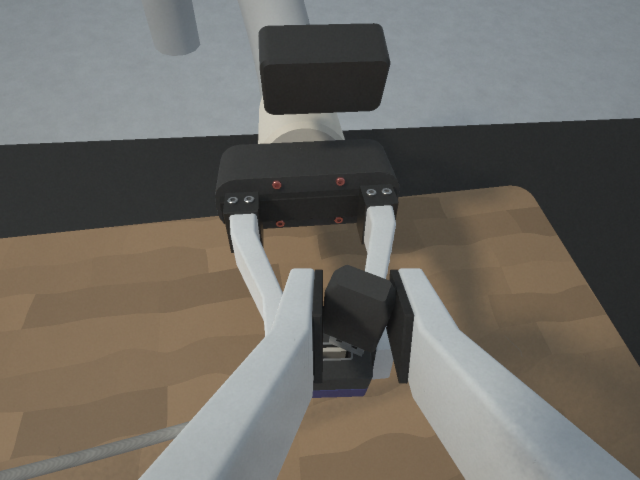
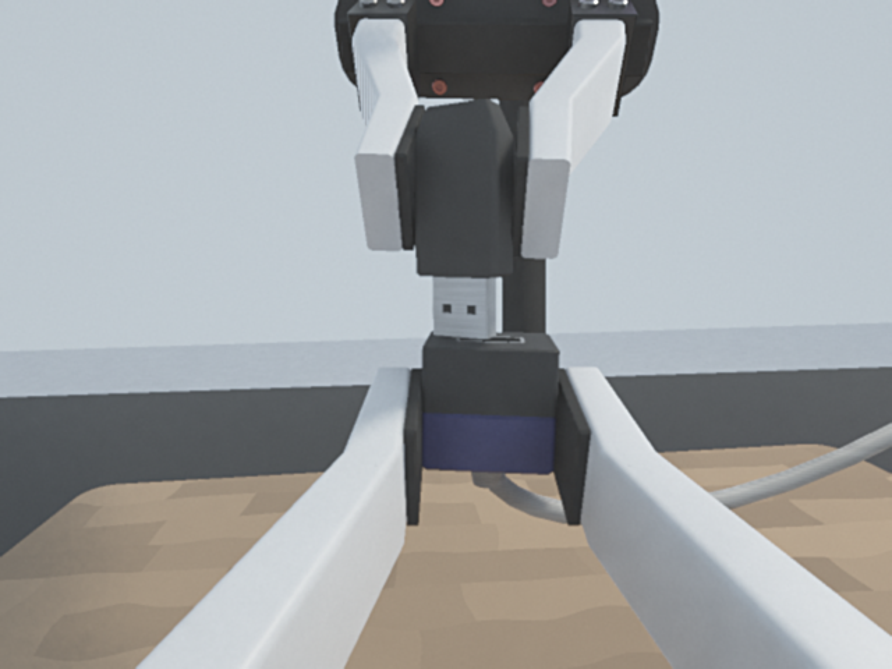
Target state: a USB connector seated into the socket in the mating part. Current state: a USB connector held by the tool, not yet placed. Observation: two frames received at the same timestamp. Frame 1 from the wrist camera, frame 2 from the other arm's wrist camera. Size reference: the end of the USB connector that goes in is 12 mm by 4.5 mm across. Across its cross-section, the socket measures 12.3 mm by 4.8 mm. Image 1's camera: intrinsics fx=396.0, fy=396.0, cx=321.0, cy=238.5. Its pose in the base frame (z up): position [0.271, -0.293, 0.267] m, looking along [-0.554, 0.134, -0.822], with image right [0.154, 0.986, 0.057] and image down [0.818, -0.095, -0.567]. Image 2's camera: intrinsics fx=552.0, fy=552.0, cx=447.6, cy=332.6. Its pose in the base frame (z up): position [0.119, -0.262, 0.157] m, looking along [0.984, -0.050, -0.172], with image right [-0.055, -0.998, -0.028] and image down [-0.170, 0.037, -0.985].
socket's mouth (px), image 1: (332, 351)
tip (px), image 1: (347, 343)
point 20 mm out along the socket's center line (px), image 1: (334, 328)
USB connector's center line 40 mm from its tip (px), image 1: (362, 289)
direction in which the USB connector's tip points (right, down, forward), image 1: [-0.04, 0.57, 0.82]
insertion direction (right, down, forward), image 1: [-0.01, 0.57, 0.82]
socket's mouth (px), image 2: (490, 339)
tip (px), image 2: (464, 336)
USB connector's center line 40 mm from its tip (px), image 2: (462, 126)
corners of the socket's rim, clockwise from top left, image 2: (460, 336), (519, 338), (521, 342), (459, 340)
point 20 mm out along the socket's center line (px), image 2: (493, 239)
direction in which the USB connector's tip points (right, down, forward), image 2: [0.01, 0.98, 0.17]
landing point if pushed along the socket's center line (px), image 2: (464, 340)
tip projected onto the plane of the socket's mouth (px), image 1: (347, 344)
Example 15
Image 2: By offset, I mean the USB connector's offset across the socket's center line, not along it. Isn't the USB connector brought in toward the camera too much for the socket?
Yes
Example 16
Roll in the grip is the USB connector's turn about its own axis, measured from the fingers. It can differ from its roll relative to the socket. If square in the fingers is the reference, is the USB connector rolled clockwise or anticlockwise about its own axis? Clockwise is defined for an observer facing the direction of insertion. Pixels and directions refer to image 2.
clockwise
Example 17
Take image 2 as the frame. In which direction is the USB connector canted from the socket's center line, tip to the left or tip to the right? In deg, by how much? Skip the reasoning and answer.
right, 2 deg
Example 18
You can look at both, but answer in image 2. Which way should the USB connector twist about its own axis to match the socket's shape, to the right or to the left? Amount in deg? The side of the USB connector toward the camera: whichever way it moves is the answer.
right, 25 deg
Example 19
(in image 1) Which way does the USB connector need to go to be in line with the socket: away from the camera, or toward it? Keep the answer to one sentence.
It needs to go toward the camera.
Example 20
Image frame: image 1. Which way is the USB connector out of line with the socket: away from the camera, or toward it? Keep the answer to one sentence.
It is out of line away from the camera.
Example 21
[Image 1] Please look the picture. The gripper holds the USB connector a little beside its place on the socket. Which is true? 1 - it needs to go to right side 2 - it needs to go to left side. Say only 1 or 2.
2
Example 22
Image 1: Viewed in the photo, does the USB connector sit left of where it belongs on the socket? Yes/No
No
